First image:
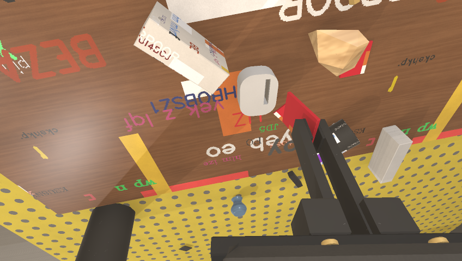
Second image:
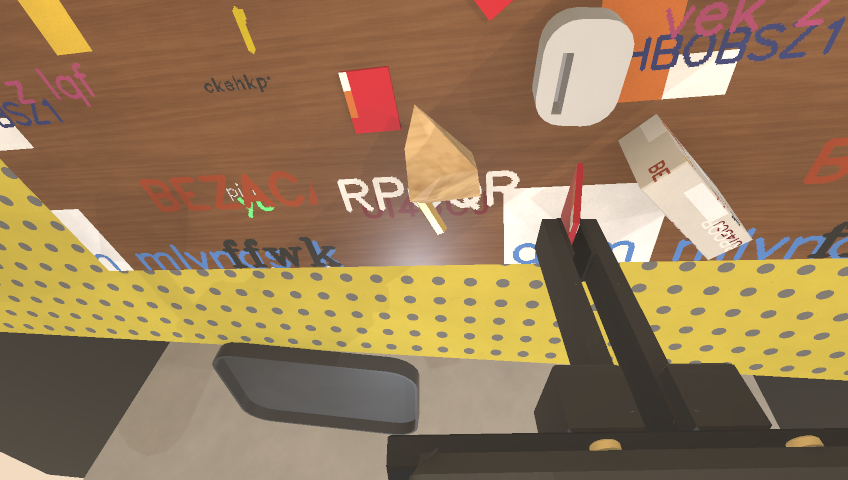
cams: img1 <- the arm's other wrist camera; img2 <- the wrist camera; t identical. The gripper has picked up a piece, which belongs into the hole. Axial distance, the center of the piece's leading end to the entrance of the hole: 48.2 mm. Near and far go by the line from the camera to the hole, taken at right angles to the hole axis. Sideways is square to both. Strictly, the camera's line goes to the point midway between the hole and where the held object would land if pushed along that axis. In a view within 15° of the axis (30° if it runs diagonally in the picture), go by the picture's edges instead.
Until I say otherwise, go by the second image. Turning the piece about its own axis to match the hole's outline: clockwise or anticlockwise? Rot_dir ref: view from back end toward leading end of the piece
anticlockwise
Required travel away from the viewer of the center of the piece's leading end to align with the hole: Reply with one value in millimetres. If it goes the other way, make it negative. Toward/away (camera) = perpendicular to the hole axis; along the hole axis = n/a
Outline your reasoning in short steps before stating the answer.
The second image: leading end at [571, 190], hole at [562, 85]
The first image: leading end at [285, 107], hole at [266, 92]
Let g be the gap along the axis, d the offset away from the second image's camera, and s the offset to the right in the second image
s ≈ -7.1 mm
In the second image it looks 35.9 mm out along the axis: 0.43 g + 0.9 d + 0.04 s = 35.9
In the first image it looks 14.7 mm out along the axis: 0.59 g - 0.81 d - 0.01 s = 14.7
Solving: g = 48.3 mm, d = 17.1 mm
=> -17.1
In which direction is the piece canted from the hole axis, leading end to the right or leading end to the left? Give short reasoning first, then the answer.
Leading end at [571, 190]
20 mm back along its center line: [568, 226]
If it were straight, that would be at [581, 226]
The difference has a component of 12.0 px to the left
At about 3.19 px/mm, that's 12.0 / 3.19 = 3.8 mm
Its back end leans asin(3.8 / 20) = 11° that way, so its leading end points to the right
=> right
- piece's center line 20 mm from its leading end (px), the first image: [302, 124]
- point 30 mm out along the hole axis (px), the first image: [276, 112]
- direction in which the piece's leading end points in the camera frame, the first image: [-0.33, -0.61, 0.72]
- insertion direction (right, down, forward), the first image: [-0.14, -0.66, 0.74]
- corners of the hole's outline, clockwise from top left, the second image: [563, 53], [574, 53], [560, 114], [550, 114]
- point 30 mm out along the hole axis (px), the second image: [573, 119]
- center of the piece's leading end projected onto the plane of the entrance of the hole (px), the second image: [555, 125]
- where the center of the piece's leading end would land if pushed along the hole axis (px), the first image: [267, 73]
